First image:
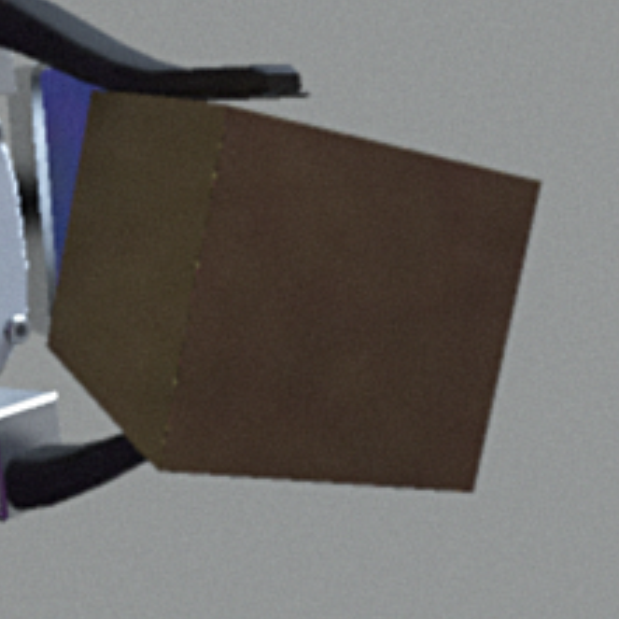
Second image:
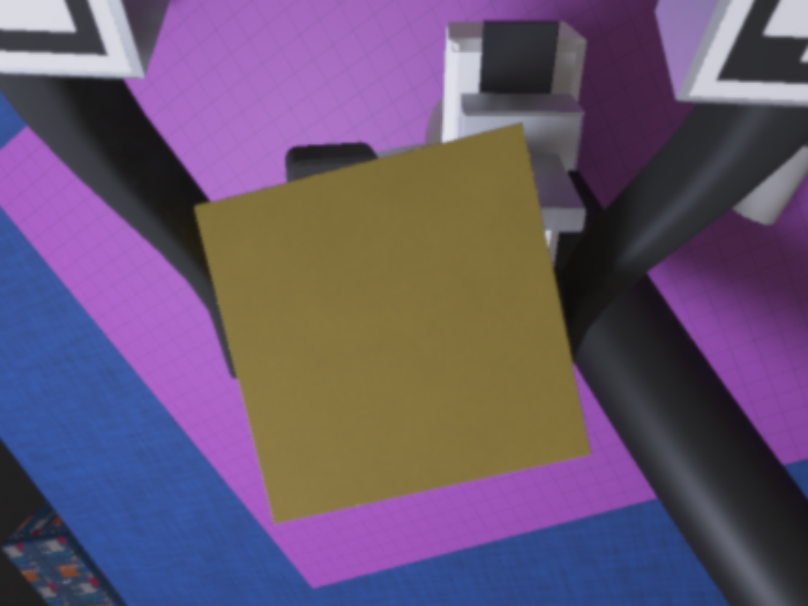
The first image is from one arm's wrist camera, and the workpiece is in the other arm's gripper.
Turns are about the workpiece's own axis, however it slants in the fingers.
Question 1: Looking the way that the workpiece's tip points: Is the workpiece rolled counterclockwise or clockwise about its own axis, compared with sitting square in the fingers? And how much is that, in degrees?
counterclockwise, 16°
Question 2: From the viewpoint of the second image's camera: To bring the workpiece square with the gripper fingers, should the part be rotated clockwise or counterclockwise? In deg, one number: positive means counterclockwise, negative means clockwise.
-16
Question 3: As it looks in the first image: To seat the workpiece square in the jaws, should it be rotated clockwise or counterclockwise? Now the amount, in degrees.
counterclockwise, 16°
